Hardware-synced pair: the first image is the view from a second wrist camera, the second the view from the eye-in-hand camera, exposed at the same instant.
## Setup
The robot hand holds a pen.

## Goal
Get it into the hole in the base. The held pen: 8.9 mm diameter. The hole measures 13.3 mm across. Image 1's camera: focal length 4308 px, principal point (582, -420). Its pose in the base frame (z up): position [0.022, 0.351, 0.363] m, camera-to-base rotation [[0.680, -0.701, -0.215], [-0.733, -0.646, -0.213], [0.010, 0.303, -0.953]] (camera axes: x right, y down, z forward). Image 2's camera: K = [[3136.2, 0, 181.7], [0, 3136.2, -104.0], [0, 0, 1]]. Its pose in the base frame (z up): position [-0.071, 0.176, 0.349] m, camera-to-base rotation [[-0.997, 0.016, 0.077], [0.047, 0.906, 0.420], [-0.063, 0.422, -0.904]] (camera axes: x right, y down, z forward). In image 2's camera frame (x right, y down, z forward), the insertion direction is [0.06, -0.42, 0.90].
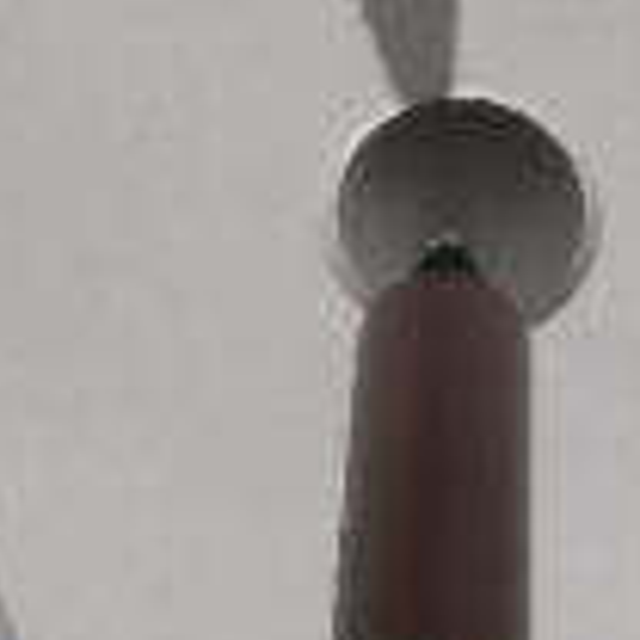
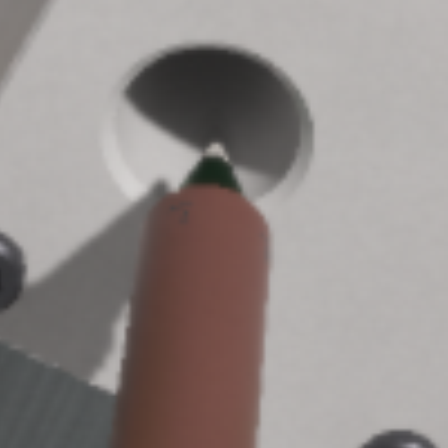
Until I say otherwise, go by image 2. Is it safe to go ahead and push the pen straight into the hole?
Yes. It's lined up and straight, so guide it straight in.
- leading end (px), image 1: (448, 238)
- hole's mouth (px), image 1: (460, 219)
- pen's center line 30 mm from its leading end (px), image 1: (436, 527)
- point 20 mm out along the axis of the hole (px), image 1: (453, 400)
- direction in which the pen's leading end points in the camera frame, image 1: [-0.01, -0.30, 0.95]
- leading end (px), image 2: (215, 148)
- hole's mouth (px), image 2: (206, 136)
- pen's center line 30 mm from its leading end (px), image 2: (189, 387)
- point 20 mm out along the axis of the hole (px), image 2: (189, 287)
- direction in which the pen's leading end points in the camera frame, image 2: [0.06, -0.42, 0.90]
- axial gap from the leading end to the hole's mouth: 1.4 mm
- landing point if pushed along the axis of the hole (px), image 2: (217, 138)
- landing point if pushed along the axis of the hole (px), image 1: (449, 226)
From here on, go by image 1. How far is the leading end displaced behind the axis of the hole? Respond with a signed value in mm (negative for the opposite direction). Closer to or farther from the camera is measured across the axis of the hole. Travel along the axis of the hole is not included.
0.4
